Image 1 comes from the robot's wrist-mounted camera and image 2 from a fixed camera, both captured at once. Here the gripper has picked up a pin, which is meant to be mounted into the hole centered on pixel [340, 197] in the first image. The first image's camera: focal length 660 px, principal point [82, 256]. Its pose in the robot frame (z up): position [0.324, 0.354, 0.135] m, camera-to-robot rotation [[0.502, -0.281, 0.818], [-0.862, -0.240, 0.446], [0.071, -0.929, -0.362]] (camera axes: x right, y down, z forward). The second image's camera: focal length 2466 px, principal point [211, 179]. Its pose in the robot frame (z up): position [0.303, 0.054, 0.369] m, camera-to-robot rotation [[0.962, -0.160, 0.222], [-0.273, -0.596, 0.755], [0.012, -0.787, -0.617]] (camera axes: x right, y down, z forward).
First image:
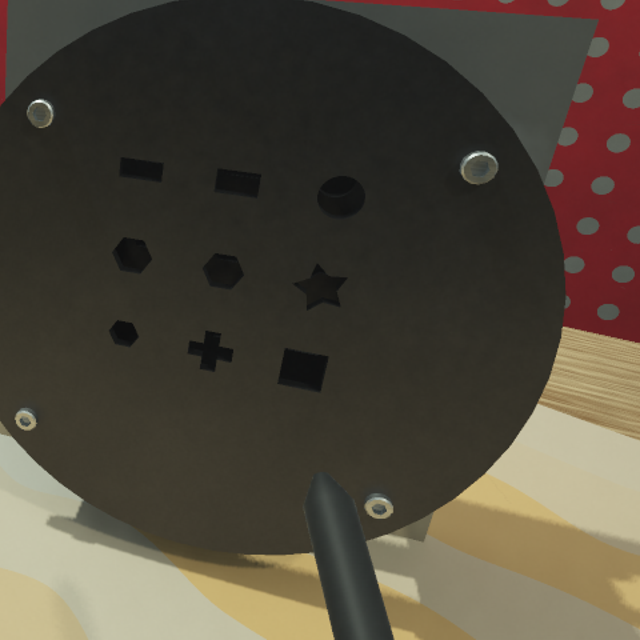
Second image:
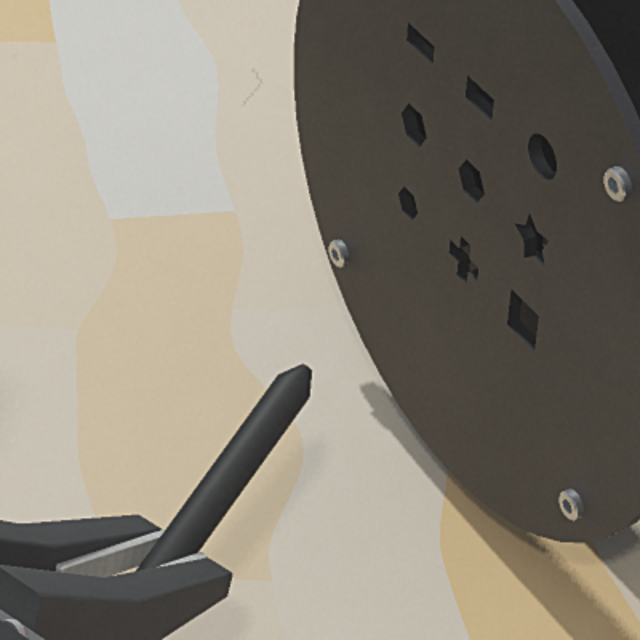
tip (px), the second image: [307, 367]
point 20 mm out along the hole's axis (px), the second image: [448, 189]
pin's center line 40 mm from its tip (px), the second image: [175, 550]
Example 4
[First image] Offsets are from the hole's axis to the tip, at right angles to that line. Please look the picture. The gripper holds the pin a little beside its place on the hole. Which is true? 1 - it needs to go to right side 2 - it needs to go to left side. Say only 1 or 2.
1
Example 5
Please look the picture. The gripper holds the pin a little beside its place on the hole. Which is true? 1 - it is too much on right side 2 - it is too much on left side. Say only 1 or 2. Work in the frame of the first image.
2
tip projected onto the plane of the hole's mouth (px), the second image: [528, 284]
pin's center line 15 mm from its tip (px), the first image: [350, 587]
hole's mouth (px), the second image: [542, 156]
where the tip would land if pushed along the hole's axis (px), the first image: [313, 333]
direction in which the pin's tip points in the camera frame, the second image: [0.58, -0.77, 0.25]
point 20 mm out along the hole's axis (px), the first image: [348, 227]
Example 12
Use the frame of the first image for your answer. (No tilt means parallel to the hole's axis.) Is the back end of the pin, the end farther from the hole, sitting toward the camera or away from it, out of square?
Away from it
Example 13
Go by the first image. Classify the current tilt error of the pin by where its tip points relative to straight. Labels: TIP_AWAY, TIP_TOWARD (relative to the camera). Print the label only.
TIP_TOWARD
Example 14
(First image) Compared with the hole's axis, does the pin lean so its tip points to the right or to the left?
left
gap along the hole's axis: 48 mm
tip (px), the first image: [320, 475]
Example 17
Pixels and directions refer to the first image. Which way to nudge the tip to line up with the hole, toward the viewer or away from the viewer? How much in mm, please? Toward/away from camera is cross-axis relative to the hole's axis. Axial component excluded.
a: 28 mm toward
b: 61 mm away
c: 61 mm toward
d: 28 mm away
a
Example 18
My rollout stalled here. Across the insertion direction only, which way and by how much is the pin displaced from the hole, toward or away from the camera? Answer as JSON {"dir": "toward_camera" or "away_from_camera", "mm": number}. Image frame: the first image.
{"dir": "away_from_camera", "mm": 28}
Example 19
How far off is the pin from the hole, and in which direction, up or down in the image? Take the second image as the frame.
21 mm down
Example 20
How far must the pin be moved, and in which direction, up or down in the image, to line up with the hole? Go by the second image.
21 mm up
